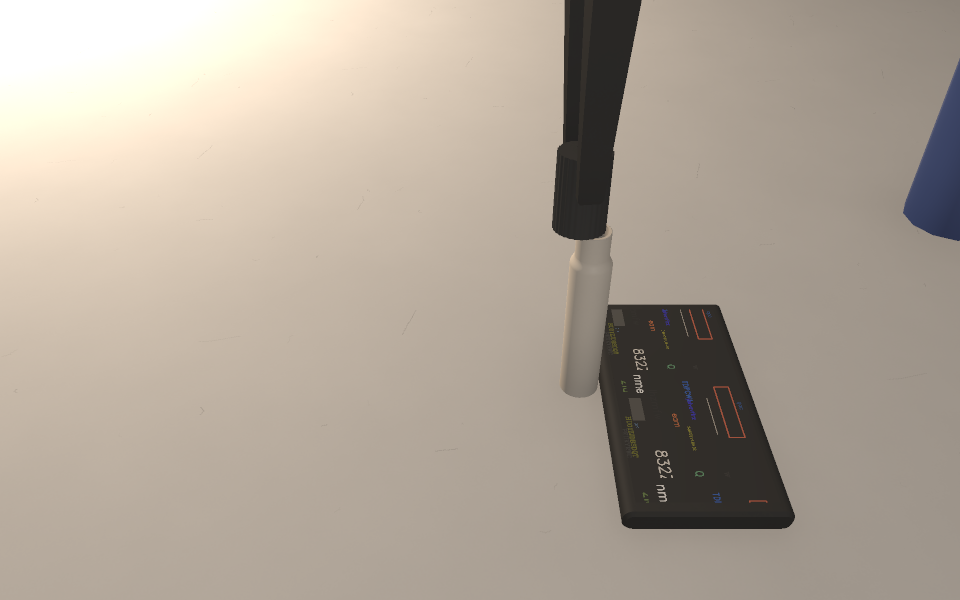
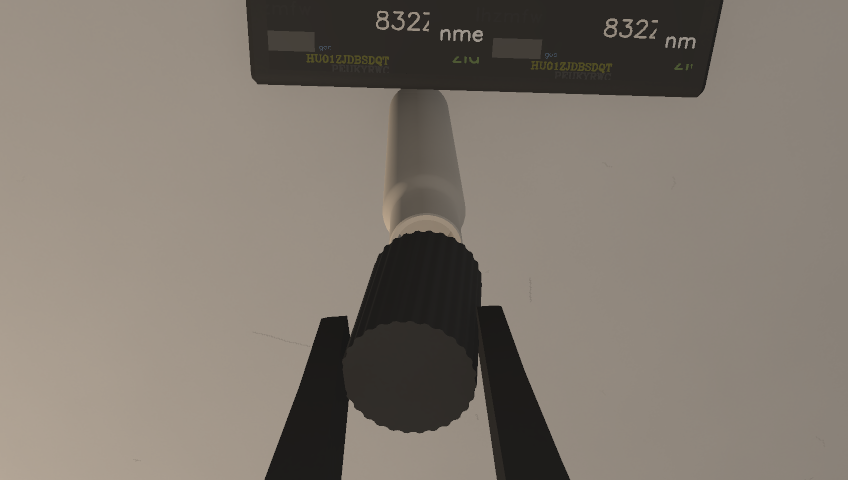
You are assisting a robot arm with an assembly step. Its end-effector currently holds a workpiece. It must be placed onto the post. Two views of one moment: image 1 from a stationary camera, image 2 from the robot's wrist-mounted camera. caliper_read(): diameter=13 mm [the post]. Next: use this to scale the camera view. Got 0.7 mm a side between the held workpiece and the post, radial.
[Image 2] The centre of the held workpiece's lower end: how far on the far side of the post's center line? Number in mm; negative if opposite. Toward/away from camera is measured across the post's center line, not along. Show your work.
Image 2: leading end at [427, 280], post at [426, 247]
Image 1: leading end at [578, 227], post at [594, 230]
Let g be the gap along the axis, d the offset away from image 2's camera, and s the offset to the right in image 2
s ≈ -0.1 mm
In image 2 it looks 5.8 mm out along the axis: 0.46 g + 0.89 d = 5.8
In image 1 it looks 0.3 mm out along the axis: 0.83 g - 0.14 d - 0.54 s = 0.3
Solving: g = 1.3 mm, d = 5.9 mm
Answer: 5.9

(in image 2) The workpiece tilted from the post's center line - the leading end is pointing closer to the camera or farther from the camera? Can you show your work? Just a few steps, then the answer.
Leading end at [427, 280]
20 mm back along its center line: [415, 342]
If it were straight, that would be at [430, 345]
The difference has a component of 3.0 px closer to the camera
At about 5.39 px/mm, that's 3.0 / 5.39 = 0.6 mm
Its rear end leans asin(0.6 / 20) = 2° that way, so its leading end points farther from the camera
Answer: Farther

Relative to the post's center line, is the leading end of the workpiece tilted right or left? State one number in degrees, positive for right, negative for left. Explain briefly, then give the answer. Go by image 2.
Leading end at [427, 280]
20 mm back along its center line: [415, 342]
If it were straight, that would be at [430, 345]
The difference has a component of 15.0 px left
At about 6.52 px/mm, that's 15.0 / 6.52 = 2.3 mm
Its rear end leans asin(2.3 / 20) = 7° that way, so its leading end points right
Answer: 7
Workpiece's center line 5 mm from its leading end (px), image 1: [579, 215]
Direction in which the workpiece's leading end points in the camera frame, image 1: [-0.01, 0.84, 0.54]
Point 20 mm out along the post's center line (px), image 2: [429, 308]
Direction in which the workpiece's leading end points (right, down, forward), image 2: [0.09, -0.43, 0.90]
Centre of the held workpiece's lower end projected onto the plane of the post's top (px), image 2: [426, 276]
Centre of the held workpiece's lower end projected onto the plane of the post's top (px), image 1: [578, 230]

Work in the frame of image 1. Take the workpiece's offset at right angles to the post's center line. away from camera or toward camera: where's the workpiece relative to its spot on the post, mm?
toward camera, 1.3 mm

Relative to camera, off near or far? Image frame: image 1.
Near

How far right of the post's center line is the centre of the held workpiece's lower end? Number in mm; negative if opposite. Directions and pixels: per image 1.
-5.8

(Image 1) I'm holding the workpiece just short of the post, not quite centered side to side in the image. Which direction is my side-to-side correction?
Rightward.
